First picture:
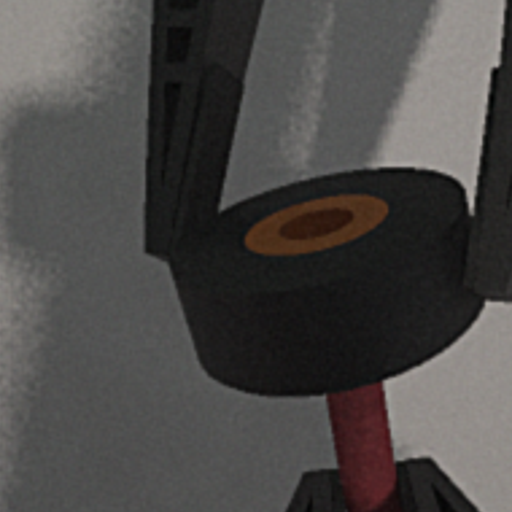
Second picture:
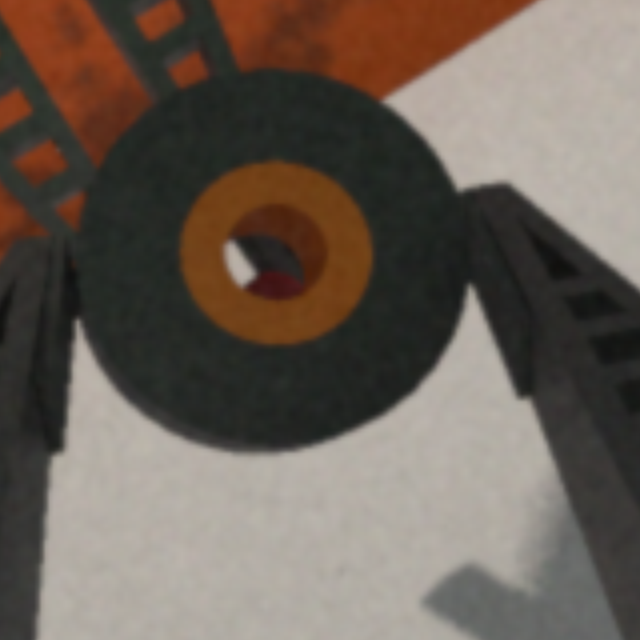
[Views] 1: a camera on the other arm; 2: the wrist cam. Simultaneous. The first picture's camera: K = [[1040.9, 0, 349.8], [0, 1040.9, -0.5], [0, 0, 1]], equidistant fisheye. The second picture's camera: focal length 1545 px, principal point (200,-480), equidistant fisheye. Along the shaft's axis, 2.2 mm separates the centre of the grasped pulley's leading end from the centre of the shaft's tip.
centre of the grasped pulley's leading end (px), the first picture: (341,322)
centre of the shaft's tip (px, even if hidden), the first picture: (344,323)
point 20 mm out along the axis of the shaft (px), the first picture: (325,197)
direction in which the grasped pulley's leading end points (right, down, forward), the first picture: [0.23, 0.96, 0.14]
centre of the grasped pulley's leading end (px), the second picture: (257,277)
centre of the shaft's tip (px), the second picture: (273,307)
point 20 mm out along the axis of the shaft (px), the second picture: (280,280)
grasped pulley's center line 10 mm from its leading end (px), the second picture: (269,261)
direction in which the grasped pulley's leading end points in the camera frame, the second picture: [-0.09, 0.62, 0.78]
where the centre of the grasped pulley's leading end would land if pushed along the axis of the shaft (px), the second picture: (257,280)
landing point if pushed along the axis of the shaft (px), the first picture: (344,335)
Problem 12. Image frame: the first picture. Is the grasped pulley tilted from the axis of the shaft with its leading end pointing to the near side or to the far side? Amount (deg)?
2.5 deg to the near side
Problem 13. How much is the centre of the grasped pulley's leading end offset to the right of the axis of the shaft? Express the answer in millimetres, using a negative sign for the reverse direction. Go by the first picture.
-0.3
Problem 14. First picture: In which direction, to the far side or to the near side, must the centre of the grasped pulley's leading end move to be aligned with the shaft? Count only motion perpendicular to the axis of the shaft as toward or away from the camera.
far side
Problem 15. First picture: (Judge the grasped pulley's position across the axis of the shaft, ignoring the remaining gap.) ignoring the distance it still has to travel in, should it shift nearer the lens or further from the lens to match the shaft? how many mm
further from the lens, 3.7 mm
